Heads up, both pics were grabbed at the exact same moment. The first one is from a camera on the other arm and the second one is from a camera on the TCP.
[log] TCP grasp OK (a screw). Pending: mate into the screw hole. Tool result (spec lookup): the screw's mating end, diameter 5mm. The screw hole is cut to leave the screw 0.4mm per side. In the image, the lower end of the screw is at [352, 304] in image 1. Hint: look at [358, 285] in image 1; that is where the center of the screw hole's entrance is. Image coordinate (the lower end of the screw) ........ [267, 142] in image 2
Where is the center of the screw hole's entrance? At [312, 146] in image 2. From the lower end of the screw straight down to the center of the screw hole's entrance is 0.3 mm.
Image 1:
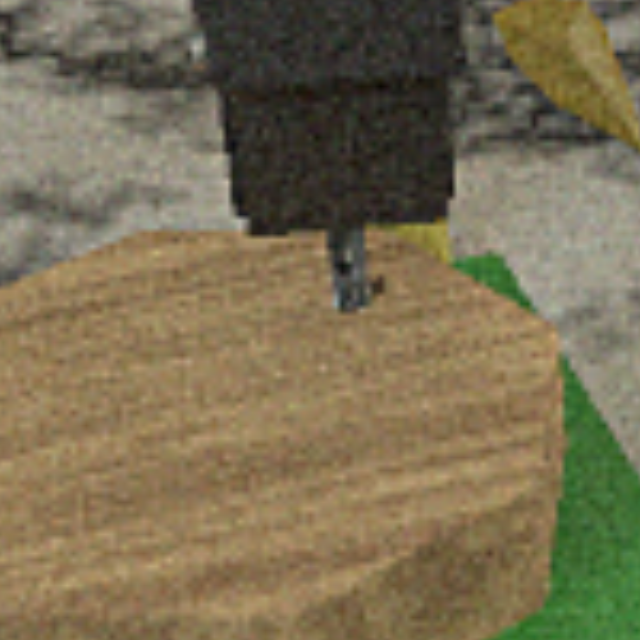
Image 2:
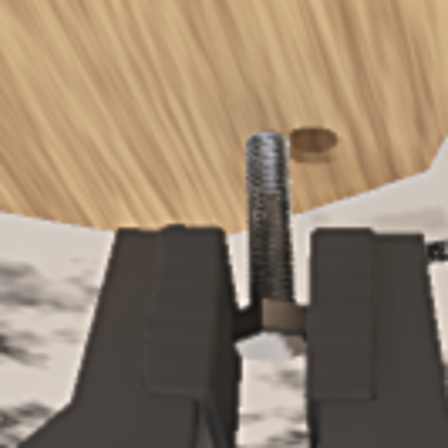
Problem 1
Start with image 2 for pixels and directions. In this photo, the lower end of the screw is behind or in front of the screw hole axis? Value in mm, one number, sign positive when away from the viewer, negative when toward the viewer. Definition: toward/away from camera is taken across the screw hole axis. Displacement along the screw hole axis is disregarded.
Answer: -0.8

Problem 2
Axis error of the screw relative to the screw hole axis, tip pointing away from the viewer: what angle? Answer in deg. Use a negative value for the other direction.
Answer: -1

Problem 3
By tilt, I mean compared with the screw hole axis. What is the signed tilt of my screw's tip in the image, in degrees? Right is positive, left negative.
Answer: -4°

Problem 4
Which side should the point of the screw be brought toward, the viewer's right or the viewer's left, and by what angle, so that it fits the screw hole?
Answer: The viewer's right, 4°
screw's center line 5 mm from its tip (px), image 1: [349, 269]
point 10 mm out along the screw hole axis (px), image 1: [351, 218]
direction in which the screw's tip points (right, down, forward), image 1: [-0.01, 0.86, 0.51]
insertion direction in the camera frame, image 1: [-0.01, 0.82, 0.57]
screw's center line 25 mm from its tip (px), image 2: [272, 342]
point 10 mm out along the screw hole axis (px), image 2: [309, 220]
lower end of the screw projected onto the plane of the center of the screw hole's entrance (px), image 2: [268, 139]
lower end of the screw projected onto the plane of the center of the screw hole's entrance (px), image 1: [352, 306]

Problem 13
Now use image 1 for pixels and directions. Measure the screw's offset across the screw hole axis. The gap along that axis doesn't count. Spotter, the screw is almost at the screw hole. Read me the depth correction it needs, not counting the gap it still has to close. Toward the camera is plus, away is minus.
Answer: -5.0 mm
